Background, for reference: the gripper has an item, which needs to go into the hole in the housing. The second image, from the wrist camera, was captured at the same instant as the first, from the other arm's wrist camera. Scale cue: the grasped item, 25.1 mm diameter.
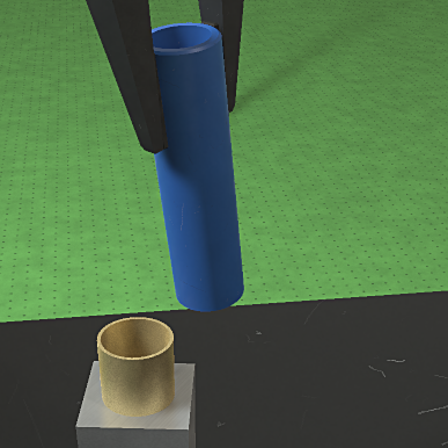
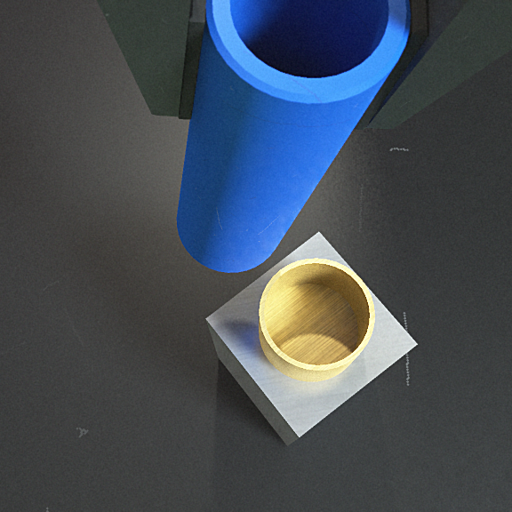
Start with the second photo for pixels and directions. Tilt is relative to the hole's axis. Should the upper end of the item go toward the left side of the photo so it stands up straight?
Yes
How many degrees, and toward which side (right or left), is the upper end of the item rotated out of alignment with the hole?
8° to the right
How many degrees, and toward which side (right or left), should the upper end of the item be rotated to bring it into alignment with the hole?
8° to the left
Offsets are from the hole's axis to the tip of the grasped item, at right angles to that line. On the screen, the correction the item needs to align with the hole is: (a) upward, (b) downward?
(b) downward
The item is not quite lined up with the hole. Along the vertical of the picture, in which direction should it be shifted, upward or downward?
Downward
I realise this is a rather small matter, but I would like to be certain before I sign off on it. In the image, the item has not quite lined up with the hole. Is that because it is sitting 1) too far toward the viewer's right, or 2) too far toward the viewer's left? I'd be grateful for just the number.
2
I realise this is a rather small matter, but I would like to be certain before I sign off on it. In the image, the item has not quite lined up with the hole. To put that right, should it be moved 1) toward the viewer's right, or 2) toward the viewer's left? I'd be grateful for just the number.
1
